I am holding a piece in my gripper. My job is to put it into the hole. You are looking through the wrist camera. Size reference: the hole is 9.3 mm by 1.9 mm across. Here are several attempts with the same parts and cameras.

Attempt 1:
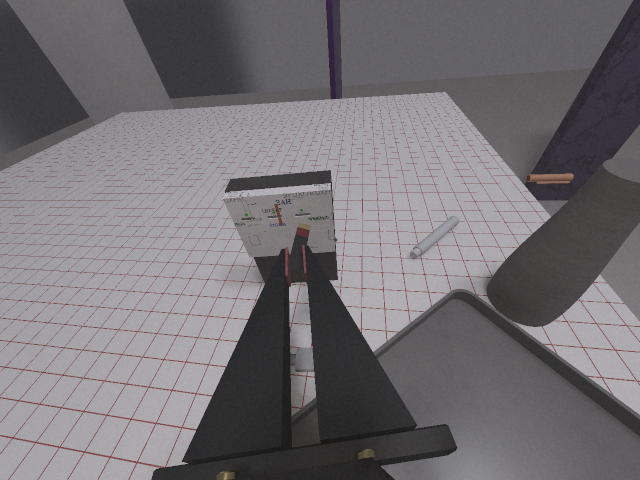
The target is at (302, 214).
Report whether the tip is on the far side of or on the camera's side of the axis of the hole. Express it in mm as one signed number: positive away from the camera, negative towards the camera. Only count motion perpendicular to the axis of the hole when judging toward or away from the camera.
-0.4
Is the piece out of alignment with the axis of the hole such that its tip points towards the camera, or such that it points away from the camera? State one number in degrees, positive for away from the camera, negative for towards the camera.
-6
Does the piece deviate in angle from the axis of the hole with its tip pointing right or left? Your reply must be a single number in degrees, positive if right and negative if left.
7
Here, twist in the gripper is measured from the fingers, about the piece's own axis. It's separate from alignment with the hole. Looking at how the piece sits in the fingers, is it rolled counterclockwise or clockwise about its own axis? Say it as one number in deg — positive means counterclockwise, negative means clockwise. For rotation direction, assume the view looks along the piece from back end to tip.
-18
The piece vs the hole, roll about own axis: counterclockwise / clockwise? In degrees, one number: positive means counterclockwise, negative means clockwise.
-19
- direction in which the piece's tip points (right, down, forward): [0.13, -0.76, 0.63]

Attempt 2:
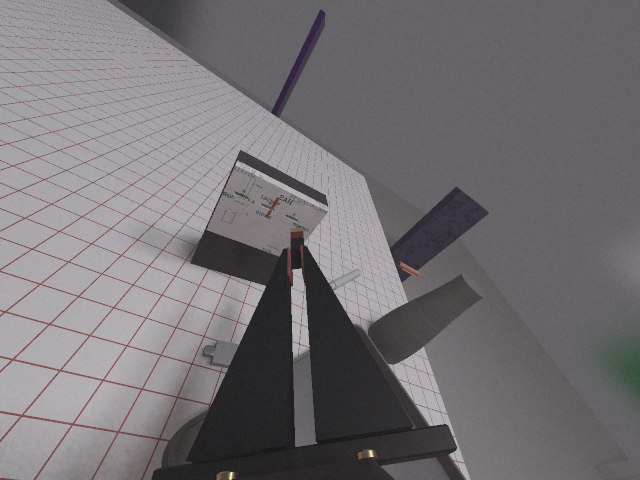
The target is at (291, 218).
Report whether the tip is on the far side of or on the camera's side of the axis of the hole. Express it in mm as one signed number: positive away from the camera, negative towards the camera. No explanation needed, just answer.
-5.4
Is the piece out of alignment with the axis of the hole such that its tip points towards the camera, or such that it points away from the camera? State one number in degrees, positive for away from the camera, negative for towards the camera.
0
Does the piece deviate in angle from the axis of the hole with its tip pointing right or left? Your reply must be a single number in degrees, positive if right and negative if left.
0
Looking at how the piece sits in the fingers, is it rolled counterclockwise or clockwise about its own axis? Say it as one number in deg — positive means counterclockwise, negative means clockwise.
-3
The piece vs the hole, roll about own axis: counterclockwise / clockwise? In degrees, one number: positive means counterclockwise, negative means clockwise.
36
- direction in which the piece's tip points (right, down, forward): [-0.10, -0.66, 0.75]

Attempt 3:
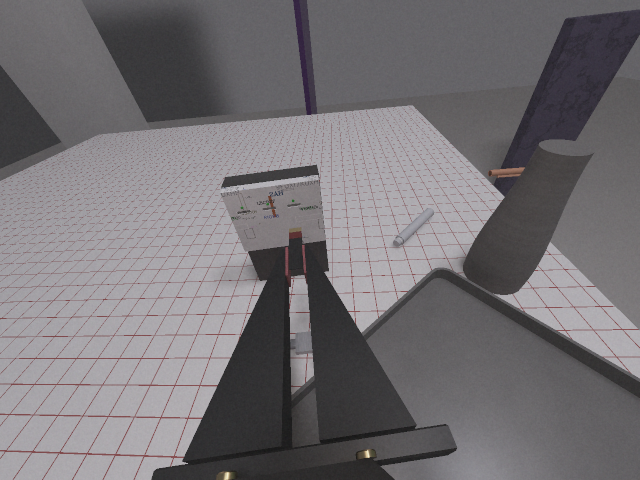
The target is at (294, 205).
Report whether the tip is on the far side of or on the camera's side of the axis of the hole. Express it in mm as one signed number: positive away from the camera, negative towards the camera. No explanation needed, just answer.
0.0
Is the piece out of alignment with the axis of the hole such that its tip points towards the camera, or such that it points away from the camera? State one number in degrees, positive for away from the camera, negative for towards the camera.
0
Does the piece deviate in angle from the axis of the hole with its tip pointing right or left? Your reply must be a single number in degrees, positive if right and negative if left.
0
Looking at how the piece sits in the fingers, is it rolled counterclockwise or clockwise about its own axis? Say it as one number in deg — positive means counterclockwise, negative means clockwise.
0
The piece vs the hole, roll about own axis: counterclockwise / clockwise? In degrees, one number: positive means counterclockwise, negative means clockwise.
0
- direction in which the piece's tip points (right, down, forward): [-0.10, -0.66, 0.75]

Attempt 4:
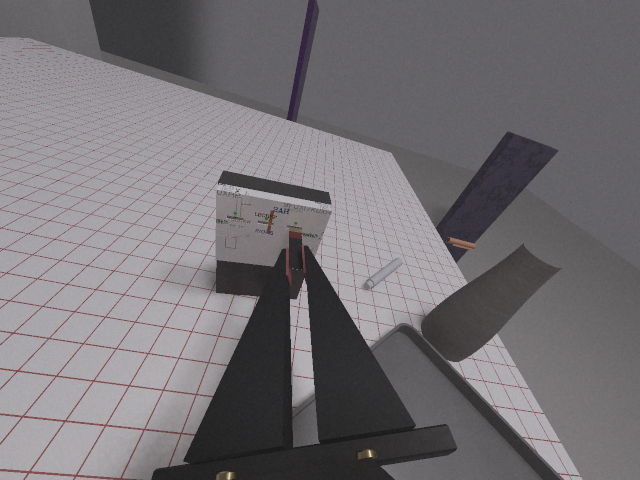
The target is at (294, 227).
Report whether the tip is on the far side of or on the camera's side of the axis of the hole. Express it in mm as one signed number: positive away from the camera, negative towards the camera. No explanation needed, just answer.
-0.2
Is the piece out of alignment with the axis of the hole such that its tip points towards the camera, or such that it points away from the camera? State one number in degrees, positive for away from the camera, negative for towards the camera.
0
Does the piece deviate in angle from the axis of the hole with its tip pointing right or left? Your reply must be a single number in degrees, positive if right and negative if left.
0
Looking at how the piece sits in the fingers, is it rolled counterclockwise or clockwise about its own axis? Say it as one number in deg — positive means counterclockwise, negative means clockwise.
-22
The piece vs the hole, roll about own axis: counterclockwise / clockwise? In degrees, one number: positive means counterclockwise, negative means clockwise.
0
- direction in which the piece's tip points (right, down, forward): [-0.10, -0.66, 0.75]

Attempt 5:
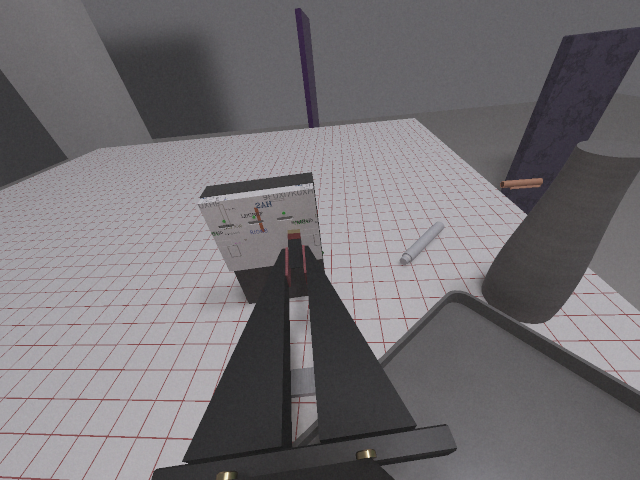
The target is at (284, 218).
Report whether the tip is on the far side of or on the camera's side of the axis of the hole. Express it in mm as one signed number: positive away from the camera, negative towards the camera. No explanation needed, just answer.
8.3
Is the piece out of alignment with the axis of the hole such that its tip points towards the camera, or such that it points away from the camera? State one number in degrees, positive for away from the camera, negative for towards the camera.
0
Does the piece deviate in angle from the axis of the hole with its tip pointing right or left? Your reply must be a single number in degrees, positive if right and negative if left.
-2
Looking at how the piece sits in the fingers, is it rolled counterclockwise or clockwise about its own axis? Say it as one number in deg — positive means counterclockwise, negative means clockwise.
-6
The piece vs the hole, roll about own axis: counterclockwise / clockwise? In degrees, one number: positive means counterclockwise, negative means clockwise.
-6
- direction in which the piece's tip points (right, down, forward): [-0.14, -0.61, 0.78]

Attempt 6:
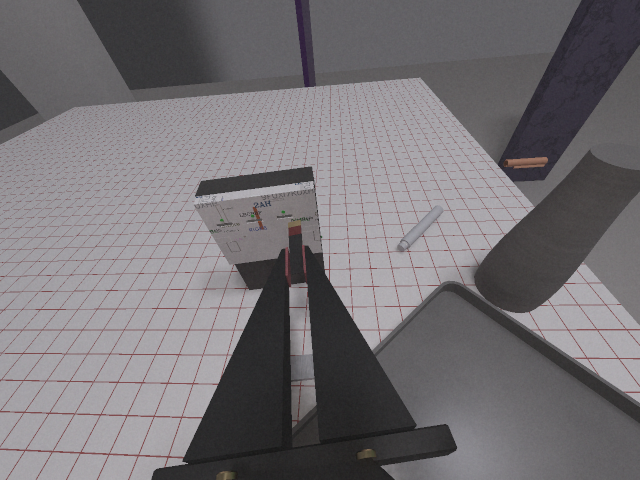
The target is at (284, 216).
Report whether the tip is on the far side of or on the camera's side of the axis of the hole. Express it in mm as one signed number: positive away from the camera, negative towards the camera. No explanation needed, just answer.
3.6
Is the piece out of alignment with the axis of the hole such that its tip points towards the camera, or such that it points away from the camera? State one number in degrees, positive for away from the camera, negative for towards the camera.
-11
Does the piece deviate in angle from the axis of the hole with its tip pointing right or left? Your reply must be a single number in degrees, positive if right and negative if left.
-1
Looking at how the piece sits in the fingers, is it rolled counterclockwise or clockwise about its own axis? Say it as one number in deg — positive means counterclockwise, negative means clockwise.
9
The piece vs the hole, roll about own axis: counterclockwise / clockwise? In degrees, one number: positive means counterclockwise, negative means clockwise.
9
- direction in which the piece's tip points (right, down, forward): [-0.11, -0.85, 0.52]

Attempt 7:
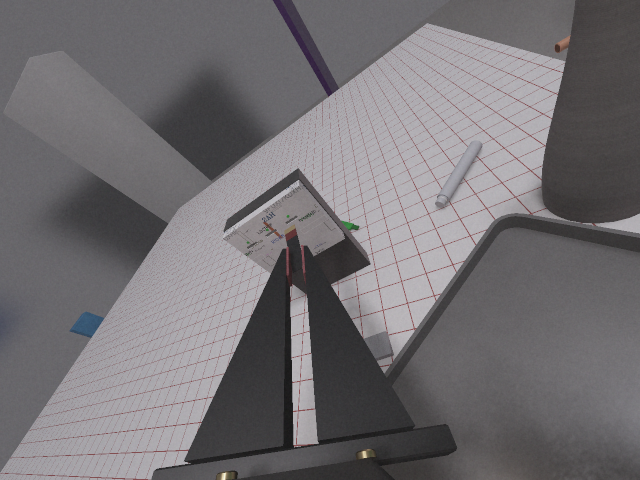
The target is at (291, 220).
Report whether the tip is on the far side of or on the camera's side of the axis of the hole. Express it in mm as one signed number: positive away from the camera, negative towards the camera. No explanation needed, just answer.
-2.2
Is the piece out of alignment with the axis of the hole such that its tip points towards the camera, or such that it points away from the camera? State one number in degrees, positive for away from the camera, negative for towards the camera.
-2
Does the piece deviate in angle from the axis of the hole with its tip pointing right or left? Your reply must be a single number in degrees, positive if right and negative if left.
-8
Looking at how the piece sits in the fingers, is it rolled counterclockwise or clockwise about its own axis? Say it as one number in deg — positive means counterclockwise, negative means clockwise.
25
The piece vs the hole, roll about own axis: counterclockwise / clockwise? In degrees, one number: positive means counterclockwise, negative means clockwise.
-3
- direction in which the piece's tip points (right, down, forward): [-0.24, -0.67, 0.70]

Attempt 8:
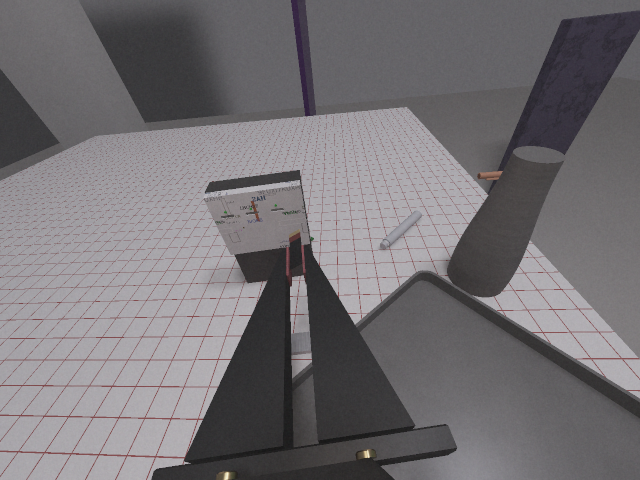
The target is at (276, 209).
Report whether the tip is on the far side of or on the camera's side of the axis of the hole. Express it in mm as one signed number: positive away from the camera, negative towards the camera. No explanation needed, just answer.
-2.6
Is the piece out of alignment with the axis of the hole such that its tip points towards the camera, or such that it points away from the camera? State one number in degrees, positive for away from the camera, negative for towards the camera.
8
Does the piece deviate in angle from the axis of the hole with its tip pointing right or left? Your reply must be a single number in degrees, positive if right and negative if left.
0
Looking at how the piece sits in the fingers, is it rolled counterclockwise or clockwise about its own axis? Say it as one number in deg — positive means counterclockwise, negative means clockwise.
23
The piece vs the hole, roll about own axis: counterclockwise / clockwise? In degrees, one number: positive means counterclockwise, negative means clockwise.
23
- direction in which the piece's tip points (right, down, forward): [-0.12, -0.54, 0.83]
